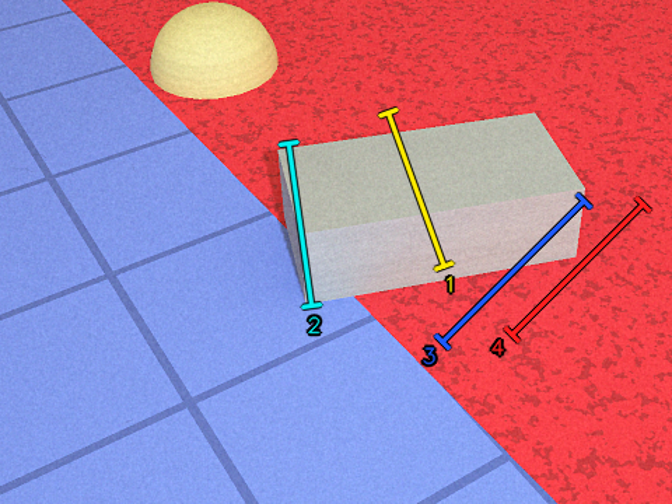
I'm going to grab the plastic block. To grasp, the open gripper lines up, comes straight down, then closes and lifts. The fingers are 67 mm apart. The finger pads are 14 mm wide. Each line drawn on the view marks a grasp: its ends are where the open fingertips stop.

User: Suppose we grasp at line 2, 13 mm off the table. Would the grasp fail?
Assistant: No
